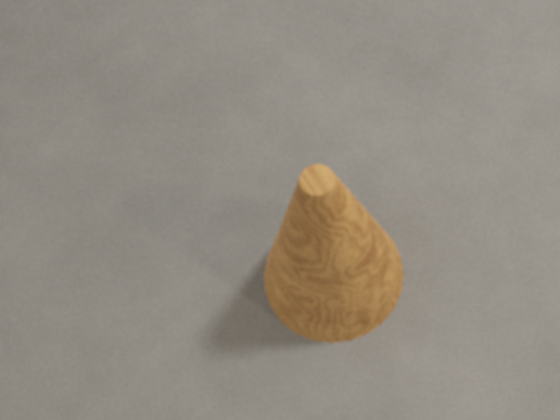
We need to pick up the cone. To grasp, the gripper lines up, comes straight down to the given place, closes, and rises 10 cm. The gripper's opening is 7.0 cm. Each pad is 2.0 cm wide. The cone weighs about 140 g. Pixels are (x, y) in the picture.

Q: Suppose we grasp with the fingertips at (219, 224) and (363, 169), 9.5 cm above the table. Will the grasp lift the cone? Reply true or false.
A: true
